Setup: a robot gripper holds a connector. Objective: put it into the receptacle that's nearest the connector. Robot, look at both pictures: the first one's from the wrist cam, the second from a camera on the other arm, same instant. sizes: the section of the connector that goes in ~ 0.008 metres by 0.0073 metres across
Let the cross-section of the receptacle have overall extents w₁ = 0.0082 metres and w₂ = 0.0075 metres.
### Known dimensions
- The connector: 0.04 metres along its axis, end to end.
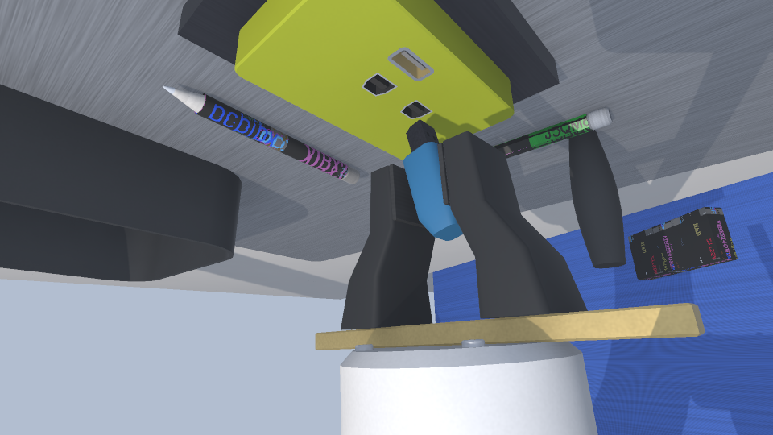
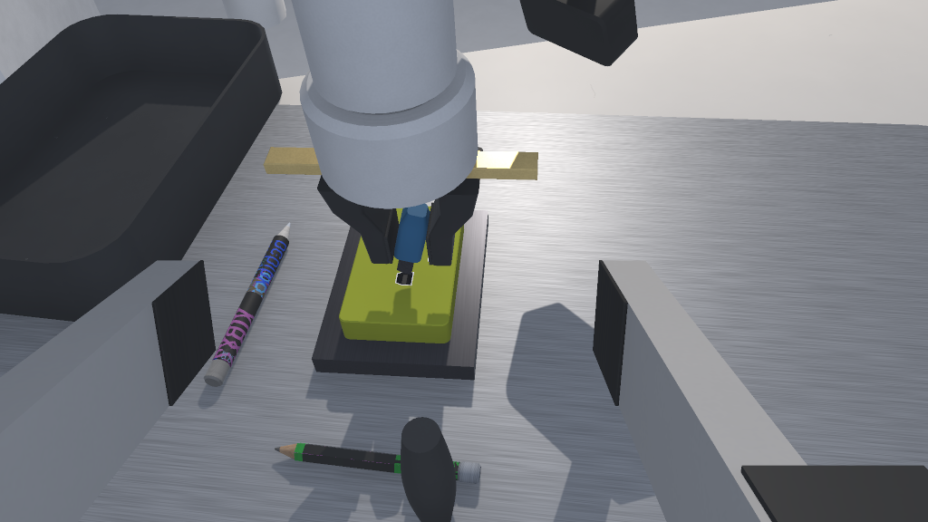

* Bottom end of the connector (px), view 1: [418, 129]
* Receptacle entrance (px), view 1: [415, 110]
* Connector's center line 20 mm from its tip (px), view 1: [433, 177]
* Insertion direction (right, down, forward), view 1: [-0.02, -0.94, 0.33]
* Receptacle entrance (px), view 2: [404, 278]
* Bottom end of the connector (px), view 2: [405, 267]
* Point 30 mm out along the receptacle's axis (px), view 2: [397, 235]
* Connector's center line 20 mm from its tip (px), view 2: [410, 239]
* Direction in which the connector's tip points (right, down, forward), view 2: [-0.20, 0.65, 0.73]
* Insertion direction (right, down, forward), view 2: [0.04, 0.68, 0.73]
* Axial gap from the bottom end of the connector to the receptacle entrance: 8.1 mm
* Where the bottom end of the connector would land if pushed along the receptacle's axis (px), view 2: [406, 278]
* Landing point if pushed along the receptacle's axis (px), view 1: [417, 109]
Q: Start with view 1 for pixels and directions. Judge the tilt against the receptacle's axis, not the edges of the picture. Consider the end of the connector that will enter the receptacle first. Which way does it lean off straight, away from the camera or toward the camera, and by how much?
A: Away from the camera, 9°
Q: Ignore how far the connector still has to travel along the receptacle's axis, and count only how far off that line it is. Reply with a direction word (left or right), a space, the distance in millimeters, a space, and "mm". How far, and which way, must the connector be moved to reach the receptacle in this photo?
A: left 0.9 mm
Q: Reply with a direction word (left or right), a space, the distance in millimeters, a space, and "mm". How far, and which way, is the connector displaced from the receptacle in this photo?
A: right 0.9 mm
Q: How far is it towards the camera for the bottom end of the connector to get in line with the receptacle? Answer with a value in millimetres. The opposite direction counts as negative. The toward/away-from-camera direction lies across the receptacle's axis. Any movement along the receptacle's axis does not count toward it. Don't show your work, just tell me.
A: -0.7
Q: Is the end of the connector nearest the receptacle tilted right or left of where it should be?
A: left
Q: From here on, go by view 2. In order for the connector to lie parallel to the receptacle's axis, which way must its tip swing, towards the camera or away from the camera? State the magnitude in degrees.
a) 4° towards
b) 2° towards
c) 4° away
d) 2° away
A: a
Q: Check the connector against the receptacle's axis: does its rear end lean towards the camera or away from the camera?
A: Towards
